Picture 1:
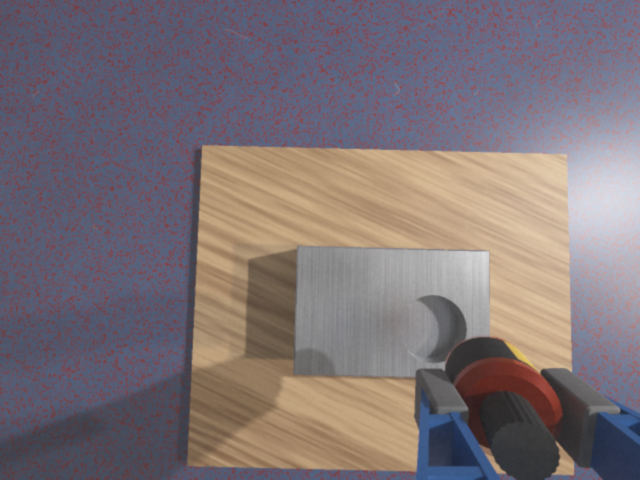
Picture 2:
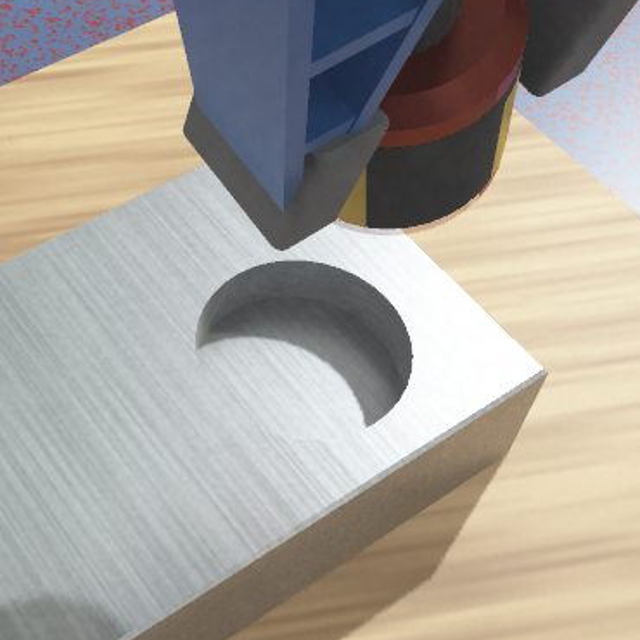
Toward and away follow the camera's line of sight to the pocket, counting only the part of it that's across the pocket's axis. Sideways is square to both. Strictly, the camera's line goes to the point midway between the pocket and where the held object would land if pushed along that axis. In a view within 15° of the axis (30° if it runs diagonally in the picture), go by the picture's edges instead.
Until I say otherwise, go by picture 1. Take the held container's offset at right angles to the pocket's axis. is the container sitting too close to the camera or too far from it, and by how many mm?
too far from the camera, 3 mm

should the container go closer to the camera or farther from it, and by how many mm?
closer to the camera, 3 mm

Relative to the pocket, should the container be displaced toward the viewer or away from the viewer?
Toward the viewer

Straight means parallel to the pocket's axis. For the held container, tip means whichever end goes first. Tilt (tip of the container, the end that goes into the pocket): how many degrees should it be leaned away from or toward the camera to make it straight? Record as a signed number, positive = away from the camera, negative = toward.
-12°

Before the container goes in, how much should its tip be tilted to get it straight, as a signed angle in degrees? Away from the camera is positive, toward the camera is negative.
-12°

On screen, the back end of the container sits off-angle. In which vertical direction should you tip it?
Up

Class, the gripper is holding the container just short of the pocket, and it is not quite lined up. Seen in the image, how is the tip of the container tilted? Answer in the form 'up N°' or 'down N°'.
up 13°

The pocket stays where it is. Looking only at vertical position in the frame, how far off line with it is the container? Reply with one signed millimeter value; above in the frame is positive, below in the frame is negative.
-3 mm

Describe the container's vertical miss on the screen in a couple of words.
Too far down

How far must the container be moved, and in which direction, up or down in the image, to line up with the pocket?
3 mm up
